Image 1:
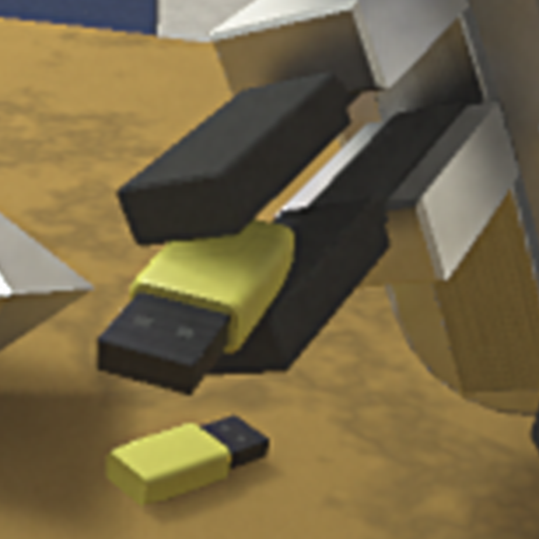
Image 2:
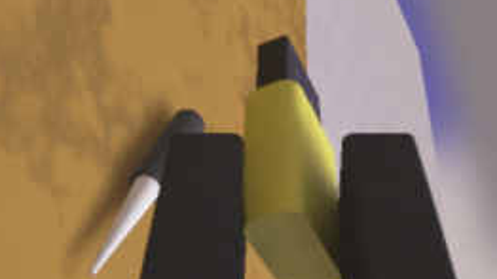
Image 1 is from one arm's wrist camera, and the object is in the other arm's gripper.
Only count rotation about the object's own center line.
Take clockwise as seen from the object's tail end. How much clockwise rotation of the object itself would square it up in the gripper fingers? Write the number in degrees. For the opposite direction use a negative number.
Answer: 24

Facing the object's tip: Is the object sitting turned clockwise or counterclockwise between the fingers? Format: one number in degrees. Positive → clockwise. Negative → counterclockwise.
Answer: 24
